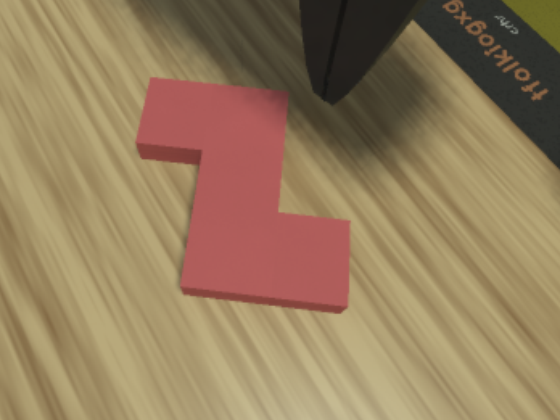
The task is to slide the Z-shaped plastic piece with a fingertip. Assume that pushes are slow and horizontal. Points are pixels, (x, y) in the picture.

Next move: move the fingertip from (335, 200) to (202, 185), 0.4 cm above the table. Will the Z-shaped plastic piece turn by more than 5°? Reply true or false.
false
